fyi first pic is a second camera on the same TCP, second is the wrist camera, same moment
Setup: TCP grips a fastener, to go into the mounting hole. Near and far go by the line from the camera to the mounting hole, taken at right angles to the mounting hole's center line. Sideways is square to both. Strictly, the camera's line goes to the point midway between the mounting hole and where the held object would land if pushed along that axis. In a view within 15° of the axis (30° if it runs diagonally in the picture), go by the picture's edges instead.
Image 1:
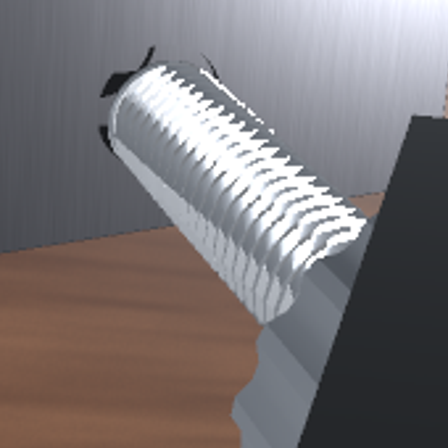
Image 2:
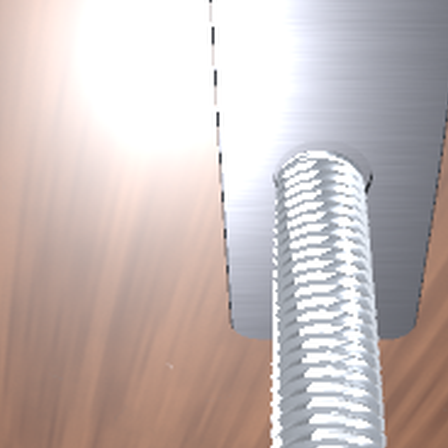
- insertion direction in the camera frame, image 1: [-0.49, -0.25, 0.83]
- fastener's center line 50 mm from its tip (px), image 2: x=328, y=421
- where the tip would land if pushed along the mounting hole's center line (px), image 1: x=159, y=110
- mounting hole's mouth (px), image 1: x=160, y=106
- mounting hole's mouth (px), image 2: x=323, y=178
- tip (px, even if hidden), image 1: x=162, y=113
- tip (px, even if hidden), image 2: x=320, y=182
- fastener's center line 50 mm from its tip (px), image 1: x=340, y=297
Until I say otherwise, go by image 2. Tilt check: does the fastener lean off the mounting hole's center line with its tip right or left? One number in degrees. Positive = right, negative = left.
0
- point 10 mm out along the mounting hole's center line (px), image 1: x=188, y=135
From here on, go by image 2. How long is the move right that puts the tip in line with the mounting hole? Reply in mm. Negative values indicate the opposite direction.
1
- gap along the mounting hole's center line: 1 mm
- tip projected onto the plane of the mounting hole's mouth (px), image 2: x=319, y=177
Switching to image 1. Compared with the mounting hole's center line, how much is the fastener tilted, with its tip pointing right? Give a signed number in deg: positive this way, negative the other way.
0
